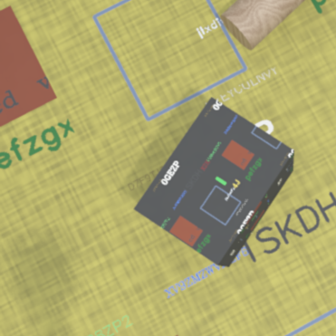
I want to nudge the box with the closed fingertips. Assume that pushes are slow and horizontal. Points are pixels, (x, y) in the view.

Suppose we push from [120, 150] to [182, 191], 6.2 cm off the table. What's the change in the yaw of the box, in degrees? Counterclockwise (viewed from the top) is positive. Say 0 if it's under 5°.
19
